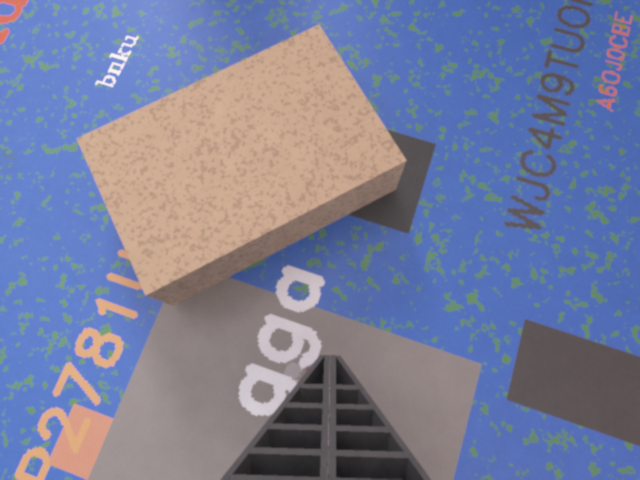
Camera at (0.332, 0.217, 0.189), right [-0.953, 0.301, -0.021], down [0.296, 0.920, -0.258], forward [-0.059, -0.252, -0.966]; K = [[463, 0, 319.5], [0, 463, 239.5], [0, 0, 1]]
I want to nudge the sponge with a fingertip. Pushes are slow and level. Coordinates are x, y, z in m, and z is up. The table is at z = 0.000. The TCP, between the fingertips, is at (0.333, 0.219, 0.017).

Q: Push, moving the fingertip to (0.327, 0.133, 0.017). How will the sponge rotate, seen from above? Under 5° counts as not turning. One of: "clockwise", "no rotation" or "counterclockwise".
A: counterclockwise
